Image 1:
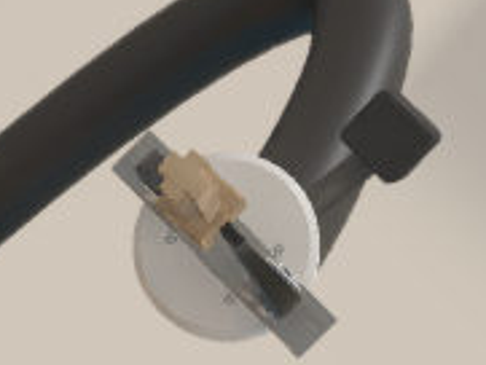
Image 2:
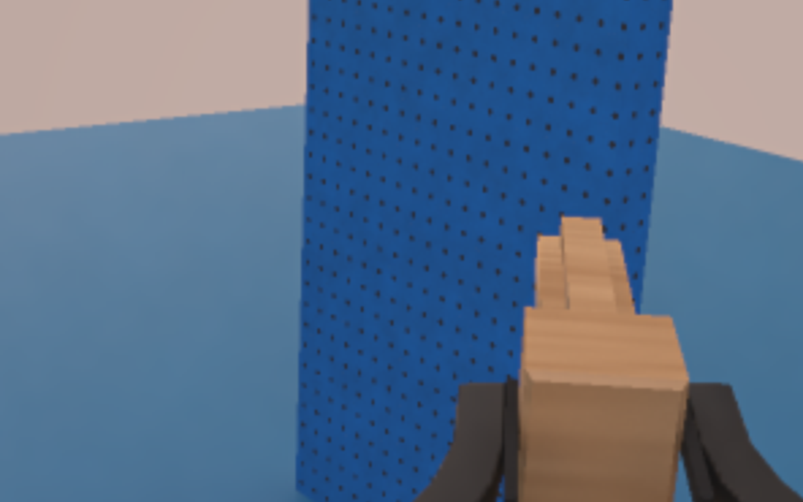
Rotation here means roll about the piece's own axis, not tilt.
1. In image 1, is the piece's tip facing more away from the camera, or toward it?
toward
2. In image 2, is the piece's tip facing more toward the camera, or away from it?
away
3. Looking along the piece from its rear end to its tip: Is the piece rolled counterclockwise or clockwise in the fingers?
clockwise
